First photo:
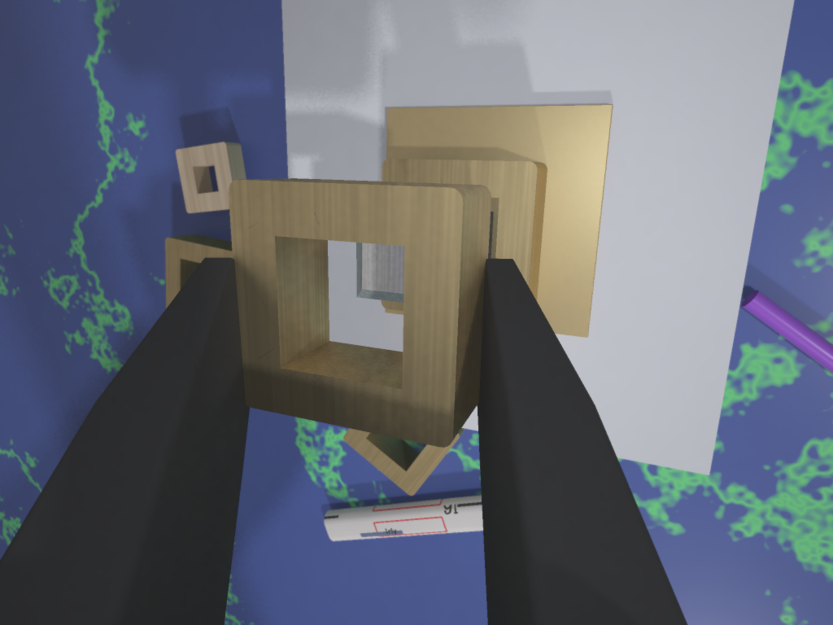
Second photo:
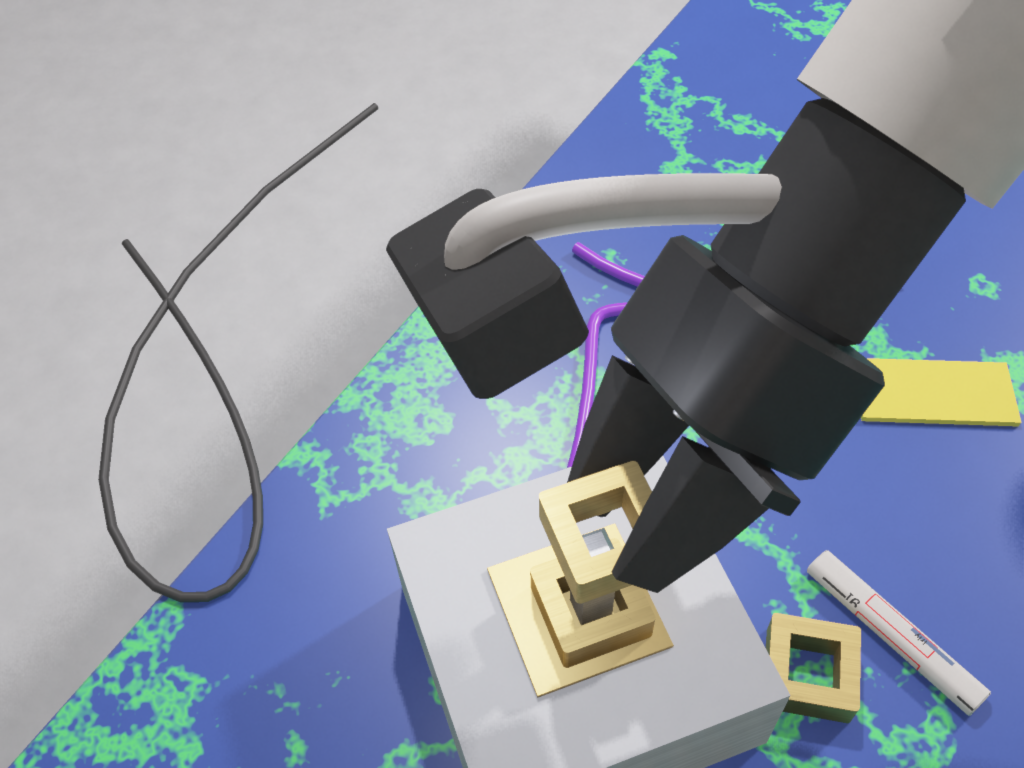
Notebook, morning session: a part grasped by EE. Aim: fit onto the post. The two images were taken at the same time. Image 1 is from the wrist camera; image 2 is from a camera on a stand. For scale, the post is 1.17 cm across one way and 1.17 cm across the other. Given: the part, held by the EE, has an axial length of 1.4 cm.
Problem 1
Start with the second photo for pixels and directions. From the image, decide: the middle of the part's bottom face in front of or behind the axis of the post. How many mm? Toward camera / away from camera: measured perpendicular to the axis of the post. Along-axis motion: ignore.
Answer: behind, 1.5 mm
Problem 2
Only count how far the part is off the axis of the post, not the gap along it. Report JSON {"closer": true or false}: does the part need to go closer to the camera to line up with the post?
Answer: {"closer": true}
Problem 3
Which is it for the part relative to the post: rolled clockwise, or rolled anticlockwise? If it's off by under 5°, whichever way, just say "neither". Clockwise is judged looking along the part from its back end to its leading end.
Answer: neither
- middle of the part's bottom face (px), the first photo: (381, 291)
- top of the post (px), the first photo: (383, 268)
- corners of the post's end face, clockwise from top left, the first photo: (361, 242), (406, 245), (405, 293), (361, 289)
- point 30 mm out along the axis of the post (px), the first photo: (271, 311)
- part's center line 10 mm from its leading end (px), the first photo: (352, 304)
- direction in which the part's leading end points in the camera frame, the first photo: [0.36, -0.23, 0.90]
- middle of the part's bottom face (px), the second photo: (606, 541)
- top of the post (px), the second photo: (595, 545)
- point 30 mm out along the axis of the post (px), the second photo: (598, 499)
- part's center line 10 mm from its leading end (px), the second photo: (607, 527)
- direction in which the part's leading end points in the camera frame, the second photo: [0.03, 0.58, 0.81]
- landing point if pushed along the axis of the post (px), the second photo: (606, 541)
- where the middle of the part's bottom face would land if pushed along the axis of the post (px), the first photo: (382, 290)
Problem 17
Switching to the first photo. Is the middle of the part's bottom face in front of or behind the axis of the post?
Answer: behind
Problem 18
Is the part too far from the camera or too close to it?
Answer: Too far from the camera, by 1.9 mm.
